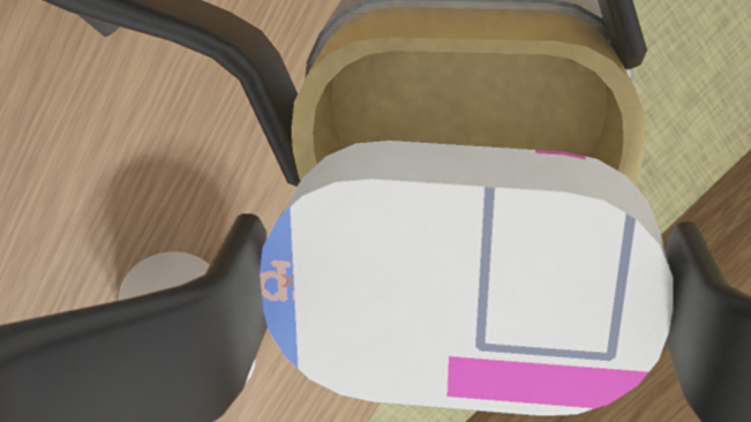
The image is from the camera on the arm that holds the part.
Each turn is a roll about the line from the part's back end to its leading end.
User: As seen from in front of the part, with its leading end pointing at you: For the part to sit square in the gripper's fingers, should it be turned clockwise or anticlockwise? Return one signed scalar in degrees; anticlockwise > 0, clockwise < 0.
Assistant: -2

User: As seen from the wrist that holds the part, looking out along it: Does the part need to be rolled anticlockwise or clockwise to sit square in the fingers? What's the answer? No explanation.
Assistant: Anticlockwise

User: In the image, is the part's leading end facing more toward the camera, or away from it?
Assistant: Away

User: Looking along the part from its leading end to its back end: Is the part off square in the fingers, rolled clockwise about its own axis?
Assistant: No
